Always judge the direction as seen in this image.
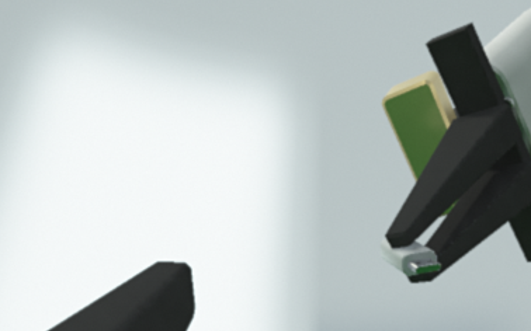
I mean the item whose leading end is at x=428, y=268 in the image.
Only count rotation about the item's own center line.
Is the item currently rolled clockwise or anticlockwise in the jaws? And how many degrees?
clockwise, 24.3 deg
